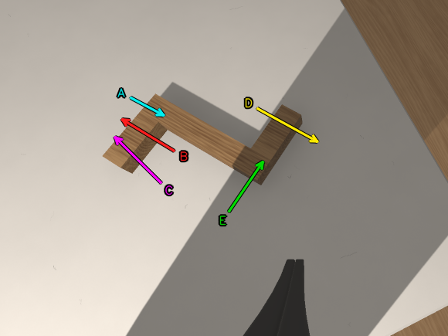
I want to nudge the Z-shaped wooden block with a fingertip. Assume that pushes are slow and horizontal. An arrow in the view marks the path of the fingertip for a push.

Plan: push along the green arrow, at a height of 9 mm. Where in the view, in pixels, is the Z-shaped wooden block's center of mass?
[207, 138]

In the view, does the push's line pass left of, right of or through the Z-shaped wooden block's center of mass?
Right of it

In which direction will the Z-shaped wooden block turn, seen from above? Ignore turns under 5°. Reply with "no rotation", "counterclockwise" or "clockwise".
counterclockwise
